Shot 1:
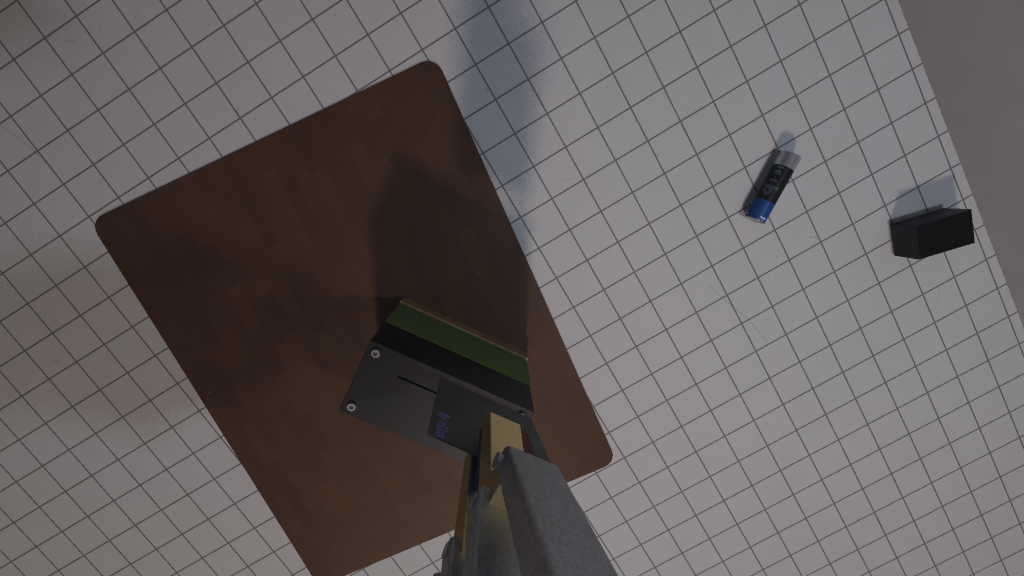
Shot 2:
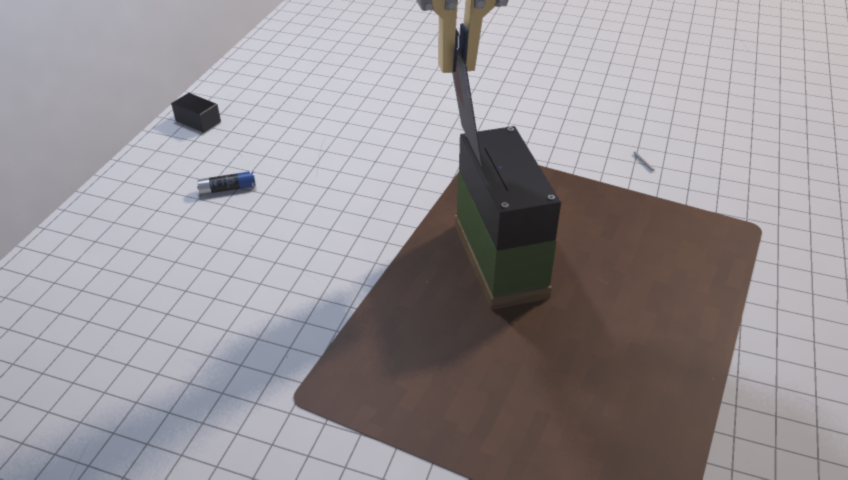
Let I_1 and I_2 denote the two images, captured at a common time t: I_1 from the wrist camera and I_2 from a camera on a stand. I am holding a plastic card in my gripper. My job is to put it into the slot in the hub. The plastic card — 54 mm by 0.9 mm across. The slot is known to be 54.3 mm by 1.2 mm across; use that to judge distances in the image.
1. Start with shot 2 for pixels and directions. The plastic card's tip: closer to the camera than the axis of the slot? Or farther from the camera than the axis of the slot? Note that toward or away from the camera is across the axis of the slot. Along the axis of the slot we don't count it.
Farther
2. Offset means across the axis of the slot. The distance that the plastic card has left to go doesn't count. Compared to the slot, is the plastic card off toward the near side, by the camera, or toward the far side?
Toward the far side, 15.4 mm.
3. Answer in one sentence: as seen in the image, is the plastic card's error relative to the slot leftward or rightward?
Its error is leftward.
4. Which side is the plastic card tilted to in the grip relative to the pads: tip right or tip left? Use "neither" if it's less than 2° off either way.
Right
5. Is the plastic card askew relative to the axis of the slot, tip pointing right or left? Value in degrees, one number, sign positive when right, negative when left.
+9
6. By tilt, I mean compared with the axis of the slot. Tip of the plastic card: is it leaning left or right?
Right.
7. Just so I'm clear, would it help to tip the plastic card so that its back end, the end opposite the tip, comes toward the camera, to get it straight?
No
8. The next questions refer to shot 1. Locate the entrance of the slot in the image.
[442, 395]
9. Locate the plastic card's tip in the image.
[485, 398]
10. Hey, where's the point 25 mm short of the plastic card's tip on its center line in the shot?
[488, 412]
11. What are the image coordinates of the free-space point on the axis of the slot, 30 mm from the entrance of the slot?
[435, 421]
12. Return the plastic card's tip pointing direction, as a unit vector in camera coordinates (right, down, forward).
[-0.10, -0.03, 0.99]
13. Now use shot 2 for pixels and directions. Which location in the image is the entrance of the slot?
[495, 168]
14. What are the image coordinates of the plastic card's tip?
[471, 145]
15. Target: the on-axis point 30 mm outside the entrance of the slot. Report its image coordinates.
[498, 134]
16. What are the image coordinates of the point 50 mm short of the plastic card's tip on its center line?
[462, 89]
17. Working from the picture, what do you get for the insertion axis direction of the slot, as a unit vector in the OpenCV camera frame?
[0.00, 0.74, 0.67]
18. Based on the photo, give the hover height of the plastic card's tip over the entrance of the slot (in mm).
8.7 mm
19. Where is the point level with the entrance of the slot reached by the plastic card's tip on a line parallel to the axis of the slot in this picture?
[471, 155]
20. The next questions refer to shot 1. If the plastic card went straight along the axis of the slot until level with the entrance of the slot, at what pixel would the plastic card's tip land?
[486, 391]
